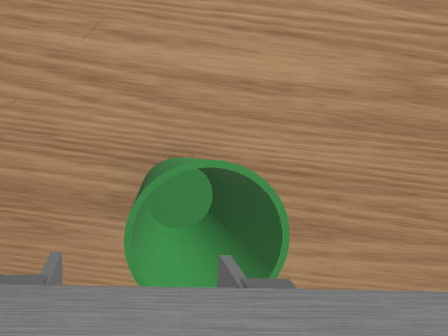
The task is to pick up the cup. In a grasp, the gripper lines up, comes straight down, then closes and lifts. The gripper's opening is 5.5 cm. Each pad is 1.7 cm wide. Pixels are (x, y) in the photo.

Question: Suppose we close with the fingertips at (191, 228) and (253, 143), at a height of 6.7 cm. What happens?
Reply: It's held firmly, and lifts cleanly.
